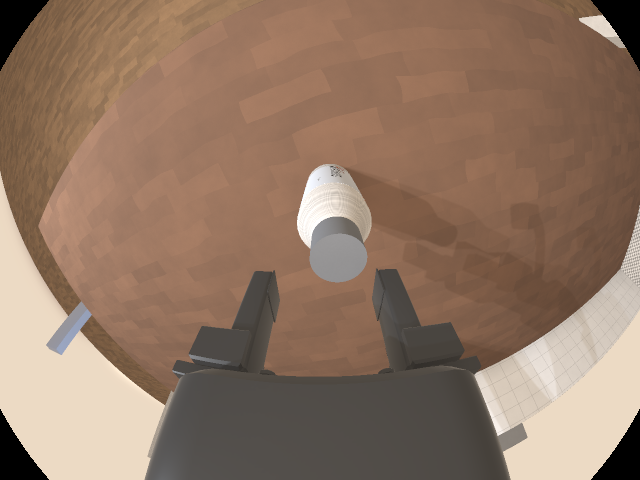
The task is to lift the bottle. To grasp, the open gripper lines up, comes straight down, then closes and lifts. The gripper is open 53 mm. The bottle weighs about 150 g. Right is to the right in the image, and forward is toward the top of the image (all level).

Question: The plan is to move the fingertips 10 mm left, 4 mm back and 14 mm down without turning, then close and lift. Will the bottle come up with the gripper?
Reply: No.

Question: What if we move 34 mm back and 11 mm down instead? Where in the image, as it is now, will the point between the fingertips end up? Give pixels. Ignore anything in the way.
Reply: (324, 313)

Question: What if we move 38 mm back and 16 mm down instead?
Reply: (324, 312)

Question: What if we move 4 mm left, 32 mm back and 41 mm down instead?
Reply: (319, 283)

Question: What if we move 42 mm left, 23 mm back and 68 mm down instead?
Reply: (275, 255)

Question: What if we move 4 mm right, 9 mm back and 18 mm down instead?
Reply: (331, 278)

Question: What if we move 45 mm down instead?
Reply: (325, 245)

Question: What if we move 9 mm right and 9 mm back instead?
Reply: (341, 298)
